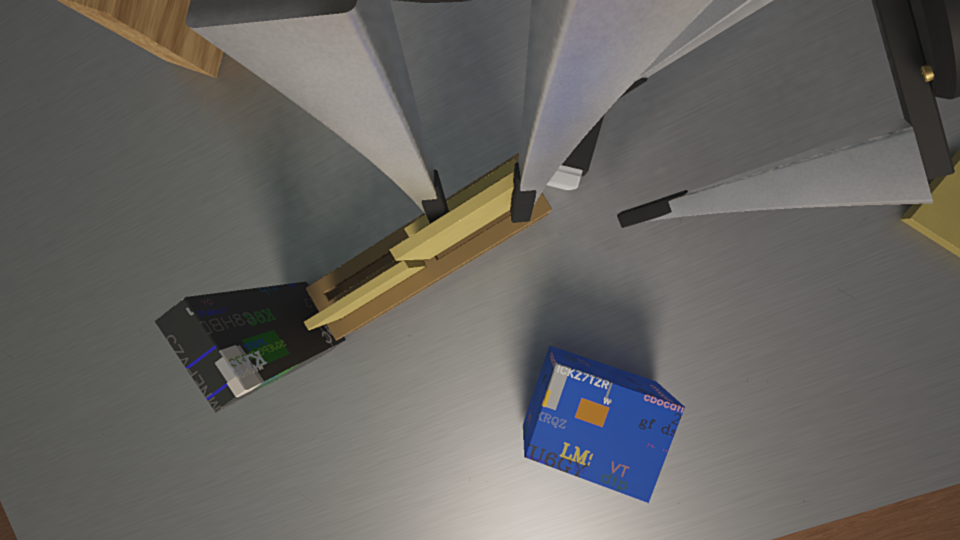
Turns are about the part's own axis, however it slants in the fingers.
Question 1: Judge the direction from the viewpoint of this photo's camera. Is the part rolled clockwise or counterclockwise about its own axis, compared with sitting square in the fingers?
counterclockwise
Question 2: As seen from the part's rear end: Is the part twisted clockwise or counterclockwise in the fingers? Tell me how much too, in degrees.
26° counterclockwise
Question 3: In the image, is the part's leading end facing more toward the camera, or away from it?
away
